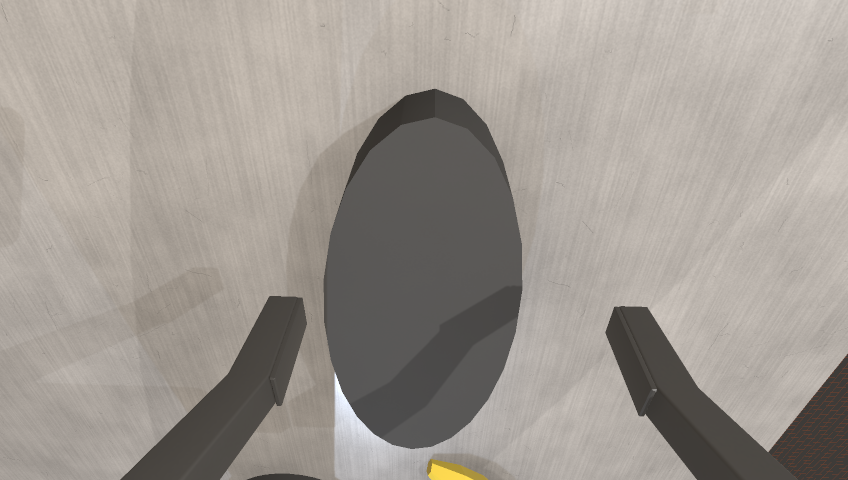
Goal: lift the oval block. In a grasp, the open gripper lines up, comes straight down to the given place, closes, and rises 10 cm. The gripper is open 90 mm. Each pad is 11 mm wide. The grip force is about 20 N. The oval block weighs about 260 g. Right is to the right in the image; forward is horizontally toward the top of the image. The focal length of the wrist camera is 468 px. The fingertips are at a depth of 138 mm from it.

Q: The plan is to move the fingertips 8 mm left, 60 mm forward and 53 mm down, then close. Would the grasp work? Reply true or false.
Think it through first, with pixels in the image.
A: Open fingertips: (290, 52) and (575, 60)
Their height above the table: 7 mm
Way in: clear.
Between the pads: nothing. They close 7 mm to the side of it.
Answer: false

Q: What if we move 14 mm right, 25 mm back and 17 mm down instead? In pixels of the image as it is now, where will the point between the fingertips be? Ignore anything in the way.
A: (492, 331)

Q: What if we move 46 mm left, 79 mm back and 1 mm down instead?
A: (332, 455)

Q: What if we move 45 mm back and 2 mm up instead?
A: (452, 414)

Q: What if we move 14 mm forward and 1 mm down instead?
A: (458, 274)

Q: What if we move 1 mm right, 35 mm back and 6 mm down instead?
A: (455, 375)

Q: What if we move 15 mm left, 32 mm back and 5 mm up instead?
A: (408, 397)

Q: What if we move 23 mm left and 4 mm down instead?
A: (382, 304)
